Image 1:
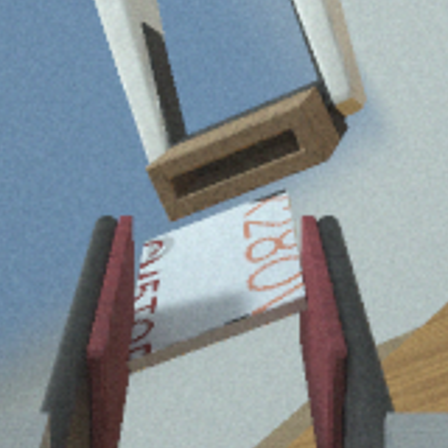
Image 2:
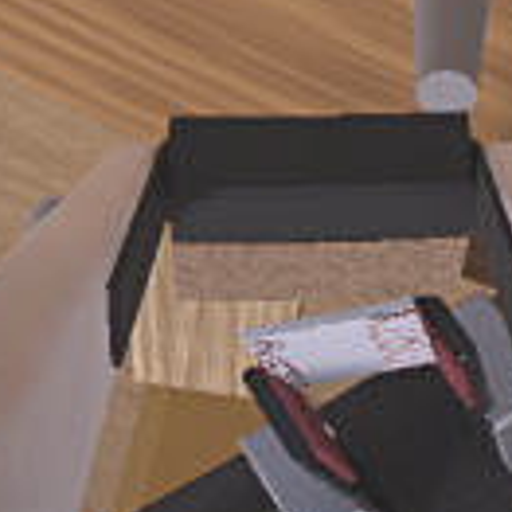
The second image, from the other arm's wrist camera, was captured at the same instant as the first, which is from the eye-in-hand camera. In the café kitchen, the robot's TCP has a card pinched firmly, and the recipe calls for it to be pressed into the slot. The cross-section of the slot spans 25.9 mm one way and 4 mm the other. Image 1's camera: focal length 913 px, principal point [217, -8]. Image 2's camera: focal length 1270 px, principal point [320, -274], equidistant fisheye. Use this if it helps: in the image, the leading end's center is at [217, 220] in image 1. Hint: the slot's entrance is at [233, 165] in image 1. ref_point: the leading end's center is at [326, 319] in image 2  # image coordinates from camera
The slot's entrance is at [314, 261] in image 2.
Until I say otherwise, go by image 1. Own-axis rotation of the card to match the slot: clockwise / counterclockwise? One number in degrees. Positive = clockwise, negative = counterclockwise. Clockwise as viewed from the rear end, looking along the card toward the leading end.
-5
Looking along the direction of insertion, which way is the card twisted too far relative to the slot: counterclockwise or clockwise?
clockwise
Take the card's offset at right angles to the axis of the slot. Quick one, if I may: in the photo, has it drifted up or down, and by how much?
Down, 1.9 mm
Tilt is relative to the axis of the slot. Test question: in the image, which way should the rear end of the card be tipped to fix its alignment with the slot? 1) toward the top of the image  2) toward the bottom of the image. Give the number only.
1
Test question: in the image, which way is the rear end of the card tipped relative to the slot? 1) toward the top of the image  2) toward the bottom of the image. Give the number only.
2
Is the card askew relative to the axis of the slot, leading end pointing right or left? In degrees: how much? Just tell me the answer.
17° left
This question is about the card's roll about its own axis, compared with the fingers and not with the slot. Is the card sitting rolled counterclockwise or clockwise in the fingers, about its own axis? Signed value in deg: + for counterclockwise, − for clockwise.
22
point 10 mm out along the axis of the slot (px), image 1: [216, 182]
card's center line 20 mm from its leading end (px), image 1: [217, 285]
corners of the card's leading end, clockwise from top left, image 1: [144, 241], [285, 187], [290, 199], [149, 252]
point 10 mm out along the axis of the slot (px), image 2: [311, 300]
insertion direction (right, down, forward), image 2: [0.04, -0.81, -0.58]
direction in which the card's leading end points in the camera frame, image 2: [-0.18, -0.66, -0.73]
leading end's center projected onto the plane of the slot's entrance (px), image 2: [333, 238]
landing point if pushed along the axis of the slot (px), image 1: [253, 177]
